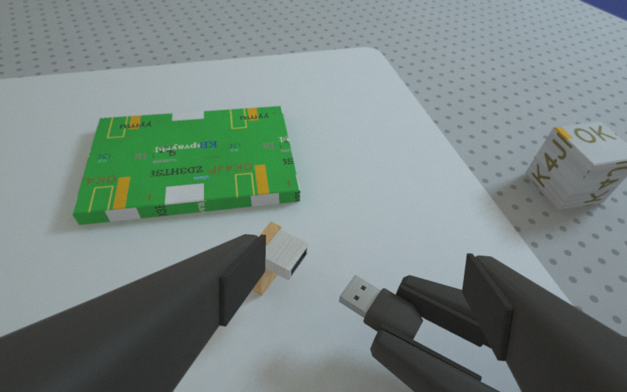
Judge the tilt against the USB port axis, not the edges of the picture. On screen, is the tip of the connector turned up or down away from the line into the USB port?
up

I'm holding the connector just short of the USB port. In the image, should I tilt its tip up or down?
Down

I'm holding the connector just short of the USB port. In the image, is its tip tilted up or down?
Up
